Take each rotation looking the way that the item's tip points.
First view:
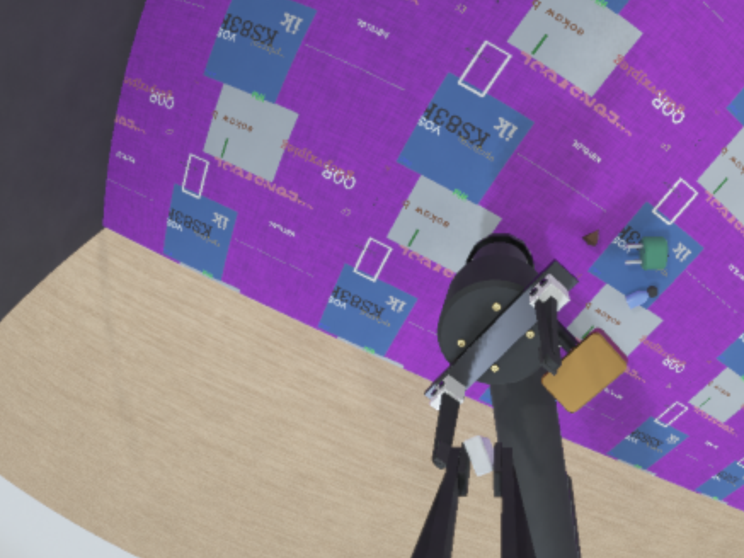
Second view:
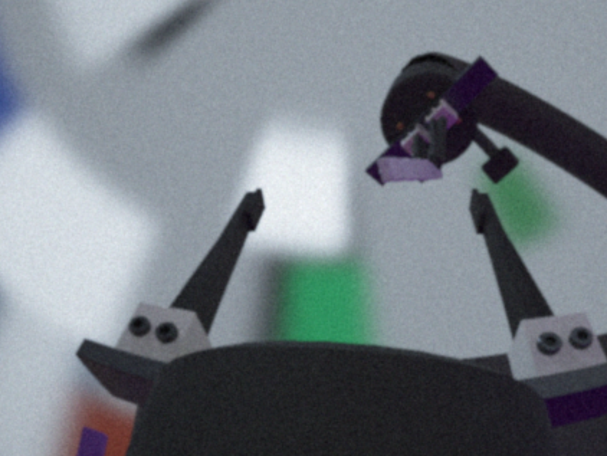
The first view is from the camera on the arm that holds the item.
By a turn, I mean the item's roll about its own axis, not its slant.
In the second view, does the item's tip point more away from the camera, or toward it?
toward
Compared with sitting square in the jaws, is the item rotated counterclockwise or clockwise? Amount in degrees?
counterclockwise, 22°
